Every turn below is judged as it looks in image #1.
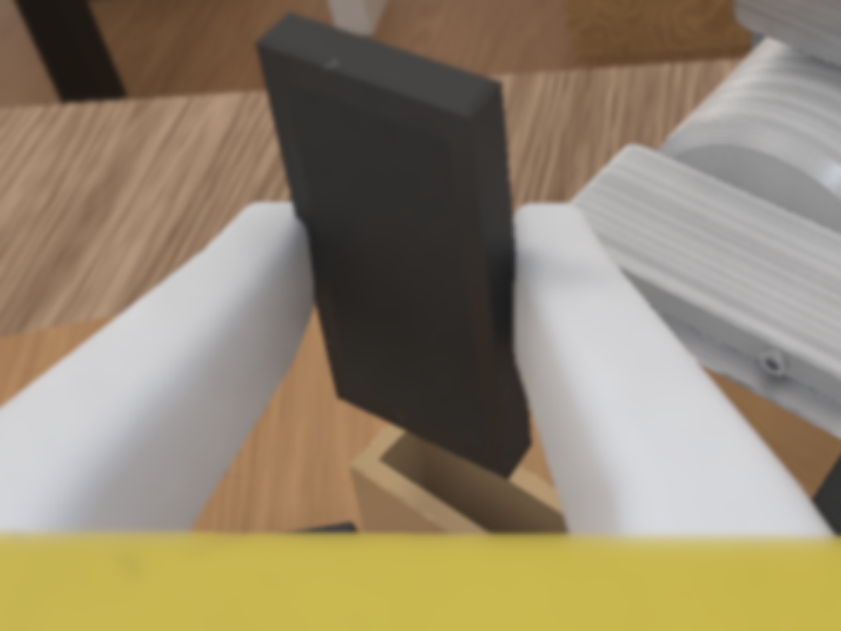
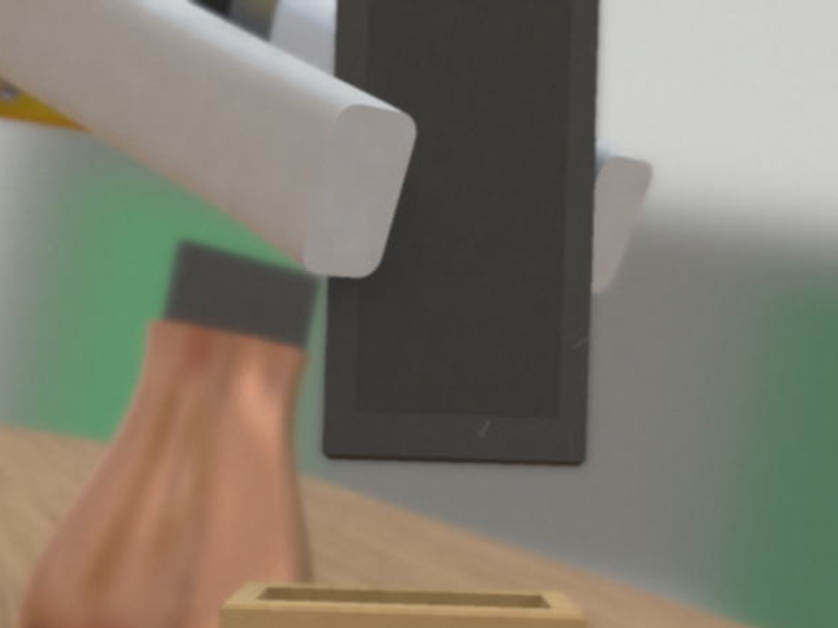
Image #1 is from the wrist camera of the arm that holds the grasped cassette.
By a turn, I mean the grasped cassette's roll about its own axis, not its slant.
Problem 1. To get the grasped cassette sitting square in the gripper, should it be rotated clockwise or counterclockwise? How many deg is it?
counterclockwise, 31°
